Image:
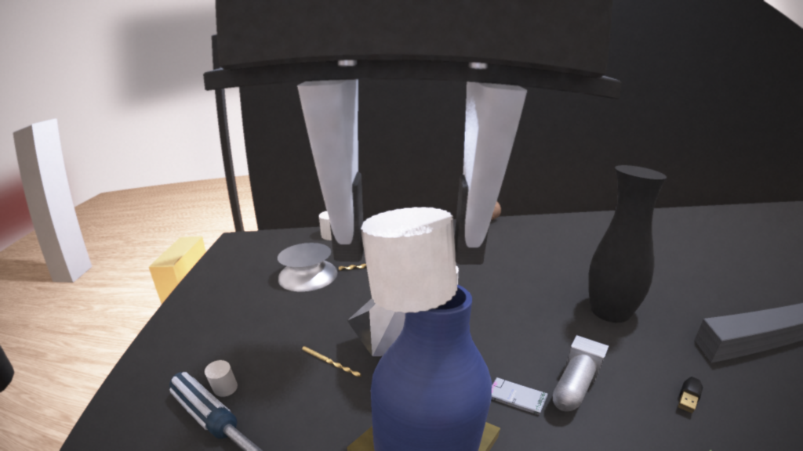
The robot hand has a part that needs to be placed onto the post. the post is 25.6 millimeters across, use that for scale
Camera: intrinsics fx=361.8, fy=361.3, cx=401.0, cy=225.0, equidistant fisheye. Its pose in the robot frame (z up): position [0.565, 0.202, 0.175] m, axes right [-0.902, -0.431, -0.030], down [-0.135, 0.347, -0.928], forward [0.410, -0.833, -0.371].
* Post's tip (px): [438, 295]
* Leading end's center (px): [414, 289]
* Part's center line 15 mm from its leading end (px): [410, 253]
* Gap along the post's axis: 2.2 mm
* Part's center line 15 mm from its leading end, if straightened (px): [415, 253]
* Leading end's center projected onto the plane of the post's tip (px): [414, 294]

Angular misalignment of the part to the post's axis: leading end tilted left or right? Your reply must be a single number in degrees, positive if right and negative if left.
+7

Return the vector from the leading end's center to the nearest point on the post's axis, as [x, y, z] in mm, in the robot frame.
[-8.8, -3.6, -0.4]

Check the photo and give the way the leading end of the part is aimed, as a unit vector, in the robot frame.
[-0.10, 0.02, -0.99]

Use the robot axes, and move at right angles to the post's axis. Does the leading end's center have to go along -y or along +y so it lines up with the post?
-y
